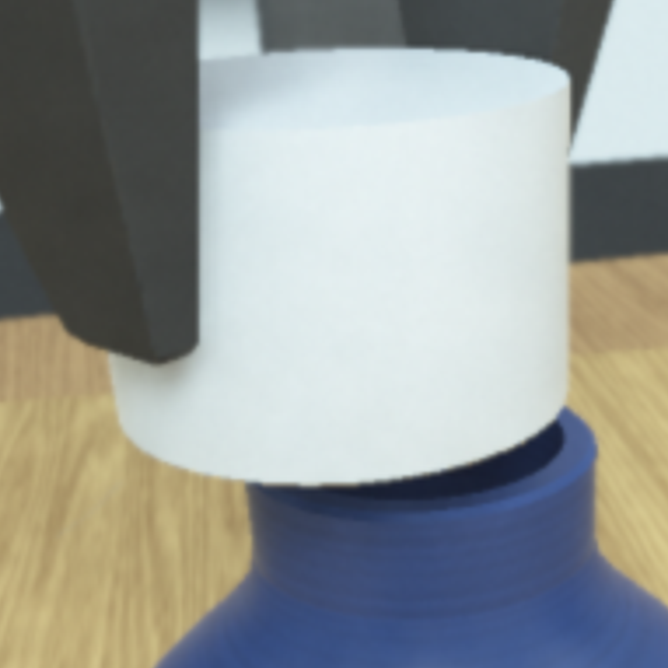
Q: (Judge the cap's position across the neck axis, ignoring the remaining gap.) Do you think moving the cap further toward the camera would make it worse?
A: Yes
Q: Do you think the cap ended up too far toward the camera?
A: Yes
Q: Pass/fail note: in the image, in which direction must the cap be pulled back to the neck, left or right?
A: Right
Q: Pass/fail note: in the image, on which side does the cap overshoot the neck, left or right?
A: Left
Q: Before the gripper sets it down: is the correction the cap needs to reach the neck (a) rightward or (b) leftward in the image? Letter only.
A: a
